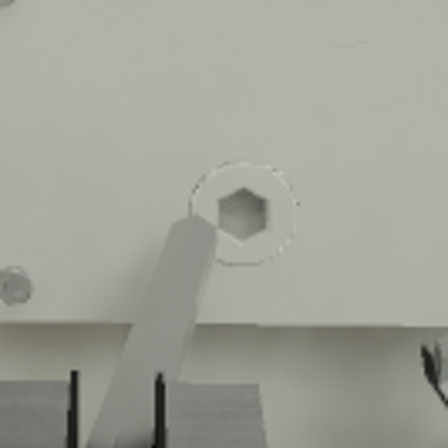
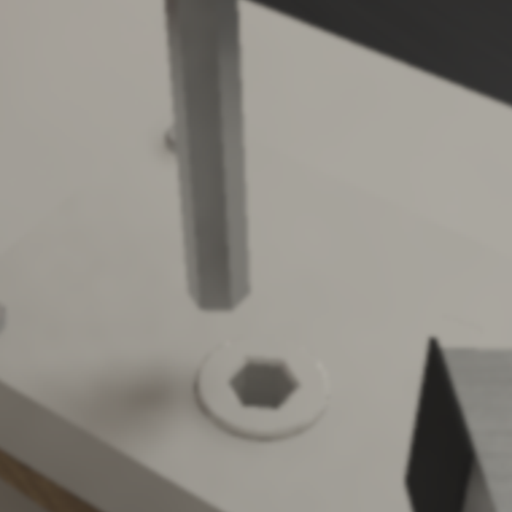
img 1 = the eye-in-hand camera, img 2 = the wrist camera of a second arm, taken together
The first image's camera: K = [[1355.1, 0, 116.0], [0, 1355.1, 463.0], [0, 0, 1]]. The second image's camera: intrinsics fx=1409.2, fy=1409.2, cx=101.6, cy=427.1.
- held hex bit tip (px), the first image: (194, 237)
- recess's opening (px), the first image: (243, 216)
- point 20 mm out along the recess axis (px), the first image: (248, 274)
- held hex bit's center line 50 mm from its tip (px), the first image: (132, 421)
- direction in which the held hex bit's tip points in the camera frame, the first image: [0.16, -0.48, 0.86]
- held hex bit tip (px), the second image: (218, 295)
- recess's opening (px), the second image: (261, 382)
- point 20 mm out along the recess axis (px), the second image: (276, 242)
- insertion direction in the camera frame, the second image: [0.02, 0.64, 0.77]
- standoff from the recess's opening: 8.8 mm
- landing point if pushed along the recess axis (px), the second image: (215, 354)
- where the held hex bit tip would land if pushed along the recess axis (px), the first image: (194, 212)

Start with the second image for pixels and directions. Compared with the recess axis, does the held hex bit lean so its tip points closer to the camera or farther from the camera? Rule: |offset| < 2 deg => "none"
closer

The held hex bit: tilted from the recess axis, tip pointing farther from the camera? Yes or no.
no

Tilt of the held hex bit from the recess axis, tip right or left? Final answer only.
right

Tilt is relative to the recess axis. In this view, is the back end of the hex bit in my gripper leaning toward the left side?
Yes

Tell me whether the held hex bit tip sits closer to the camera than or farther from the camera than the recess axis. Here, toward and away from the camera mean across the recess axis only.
farther

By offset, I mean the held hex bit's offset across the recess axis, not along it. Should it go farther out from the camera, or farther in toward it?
Farther in toward the camera, 3.6 mm.

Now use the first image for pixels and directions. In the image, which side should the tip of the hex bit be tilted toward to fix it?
Left

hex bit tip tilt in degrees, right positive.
7
